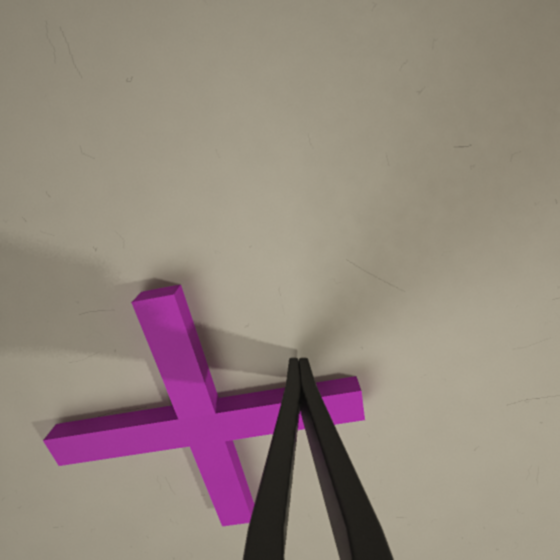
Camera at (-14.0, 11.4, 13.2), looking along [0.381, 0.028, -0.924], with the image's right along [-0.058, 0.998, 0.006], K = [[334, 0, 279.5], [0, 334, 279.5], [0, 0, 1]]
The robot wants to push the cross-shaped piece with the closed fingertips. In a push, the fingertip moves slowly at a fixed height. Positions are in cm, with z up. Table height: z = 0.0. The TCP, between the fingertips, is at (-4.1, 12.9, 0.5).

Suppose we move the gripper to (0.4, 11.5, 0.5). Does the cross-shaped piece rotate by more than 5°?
Yes.

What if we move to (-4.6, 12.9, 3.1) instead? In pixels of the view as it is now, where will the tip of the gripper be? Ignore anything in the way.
(303, 403)
